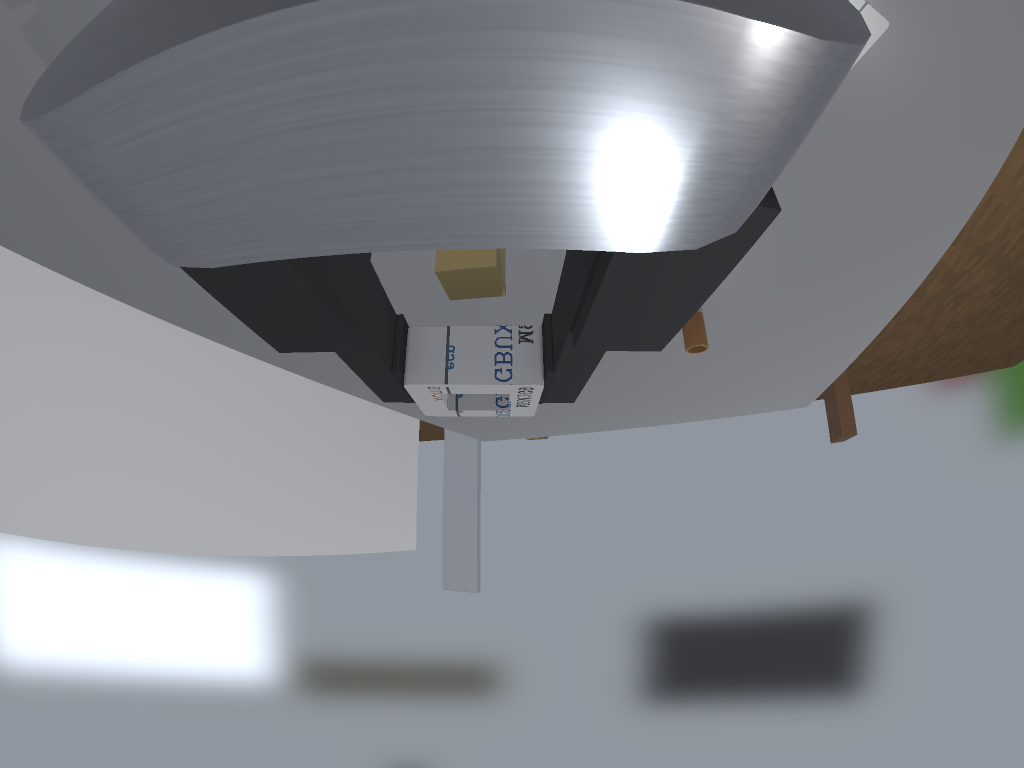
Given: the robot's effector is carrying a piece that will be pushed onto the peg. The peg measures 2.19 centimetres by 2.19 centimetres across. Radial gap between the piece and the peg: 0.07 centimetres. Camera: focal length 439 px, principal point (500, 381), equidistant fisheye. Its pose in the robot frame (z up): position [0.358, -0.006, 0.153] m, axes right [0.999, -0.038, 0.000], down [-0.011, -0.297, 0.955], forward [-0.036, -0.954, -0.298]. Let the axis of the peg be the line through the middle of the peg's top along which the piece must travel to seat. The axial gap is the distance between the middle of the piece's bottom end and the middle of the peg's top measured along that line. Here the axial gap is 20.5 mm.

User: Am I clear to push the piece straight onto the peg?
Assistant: No. Roll the piece 9 degrees anticlockwise, as seen from its back end. Move the piece 0.28 cm to the left and 1.34 cm toward the viewer. Then guide it straight on.
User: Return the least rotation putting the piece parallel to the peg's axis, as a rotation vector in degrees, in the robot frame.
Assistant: [0, 0, 0]
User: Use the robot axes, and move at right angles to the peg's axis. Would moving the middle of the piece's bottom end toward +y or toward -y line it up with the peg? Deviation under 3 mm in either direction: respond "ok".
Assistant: +y
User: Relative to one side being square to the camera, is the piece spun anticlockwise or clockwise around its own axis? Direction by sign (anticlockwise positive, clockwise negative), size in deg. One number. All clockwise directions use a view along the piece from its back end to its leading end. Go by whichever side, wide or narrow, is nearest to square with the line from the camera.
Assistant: 3
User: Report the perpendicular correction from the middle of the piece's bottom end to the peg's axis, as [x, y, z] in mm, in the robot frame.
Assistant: [-1.4, 13.7, 0.0]
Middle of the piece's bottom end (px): (477, 350)
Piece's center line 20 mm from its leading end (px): (476, 402)
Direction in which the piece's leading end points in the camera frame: [0.00, -0.95, 0.30]
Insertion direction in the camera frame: [0.00, -0.95, 0.30]
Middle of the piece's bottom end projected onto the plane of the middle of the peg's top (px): (478, 301)
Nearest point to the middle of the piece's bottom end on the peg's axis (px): (470, 335)
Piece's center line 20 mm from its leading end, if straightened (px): (476, 402)
